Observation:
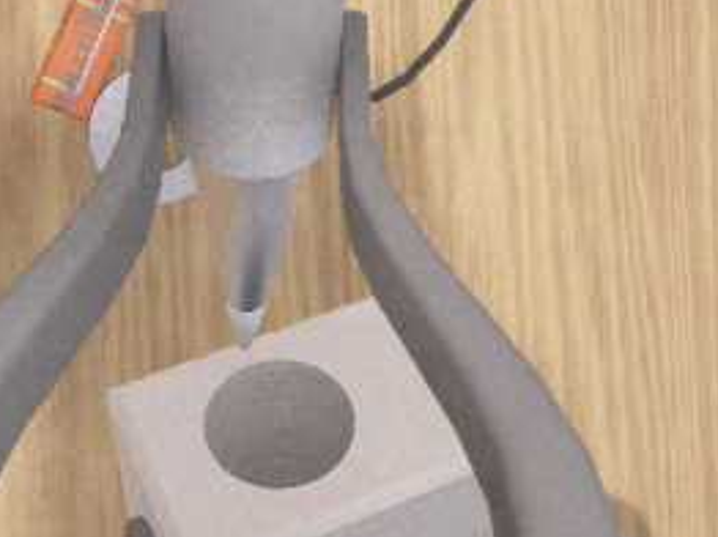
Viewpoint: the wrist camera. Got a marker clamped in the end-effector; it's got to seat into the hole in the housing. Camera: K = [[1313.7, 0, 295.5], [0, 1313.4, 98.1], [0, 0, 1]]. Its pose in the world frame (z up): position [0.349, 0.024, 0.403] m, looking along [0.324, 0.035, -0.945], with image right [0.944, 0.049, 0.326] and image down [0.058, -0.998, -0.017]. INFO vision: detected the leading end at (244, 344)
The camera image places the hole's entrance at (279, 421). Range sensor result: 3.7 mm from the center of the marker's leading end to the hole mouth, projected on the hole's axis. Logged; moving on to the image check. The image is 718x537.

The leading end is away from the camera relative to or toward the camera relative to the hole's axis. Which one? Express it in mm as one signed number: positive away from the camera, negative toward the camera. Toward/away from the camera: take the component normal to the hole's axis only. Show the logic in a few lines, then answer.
Leading end at (244, 344), hole at (279, 421)
Gap along the axis ≈ 3.7 mm
Pushed straight in, it lands at (245, 361)
Its miss has a component of 61.7 px away from the camera
Scale that way ≈ 6.28 px/mm
Offset = 61.7 / 6.28 = 9.8 mm
So: 9.8
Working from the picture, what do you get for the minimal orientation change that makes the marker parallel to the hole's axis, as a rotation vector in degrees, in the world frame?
[0, -2, 2]
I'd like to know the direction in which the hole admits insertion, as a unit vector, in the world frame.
[0.27, -0.72, -0.64]
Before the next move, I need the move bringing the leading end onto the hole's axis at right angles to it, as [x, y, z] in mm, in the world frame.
[2.4, -6.4, 8.2]
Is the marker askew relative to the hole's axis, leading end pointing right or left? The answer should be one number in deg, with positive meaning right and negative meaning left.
-3
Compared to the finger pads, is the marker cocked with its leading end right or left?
left
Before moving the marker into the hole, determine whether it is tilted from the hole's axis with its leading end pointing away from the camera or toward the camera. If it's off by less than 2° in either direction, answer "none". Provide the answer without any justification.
none
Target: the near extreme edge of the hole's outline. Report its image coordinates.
(283, 488)
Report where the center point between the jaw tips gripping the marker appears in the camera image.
(254, 33)
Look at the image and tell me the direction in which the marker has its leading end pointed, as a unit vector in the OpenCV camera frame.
[-0.04, 0.75, 0.66]
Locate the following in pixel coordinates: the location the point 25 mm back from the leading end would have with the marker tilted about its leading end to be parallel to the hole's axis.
(237, 215)
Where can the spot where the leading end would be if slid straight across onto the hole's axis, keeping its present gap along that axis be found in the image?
(278, 404)
